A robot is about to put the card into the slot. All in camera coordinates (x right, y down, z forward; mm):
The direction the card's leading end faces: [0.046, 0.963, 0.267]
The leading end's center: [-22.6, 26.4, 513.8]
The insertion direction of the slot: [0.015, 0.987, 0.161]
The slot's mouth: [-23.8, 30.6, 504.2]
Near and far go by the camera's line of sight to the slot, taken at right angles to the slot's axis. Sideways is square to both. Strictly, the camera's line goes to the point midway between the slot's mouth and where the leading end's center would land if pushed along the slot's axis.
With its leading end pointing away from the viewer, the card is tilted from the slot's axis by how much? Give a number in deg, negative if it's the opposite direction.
6
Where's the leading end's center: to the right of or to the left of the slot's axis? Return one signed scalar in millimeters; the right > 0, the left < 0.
1.8
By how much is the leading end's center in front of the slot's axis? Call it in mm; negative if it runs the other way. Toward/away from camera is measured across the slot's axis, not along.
-10.1
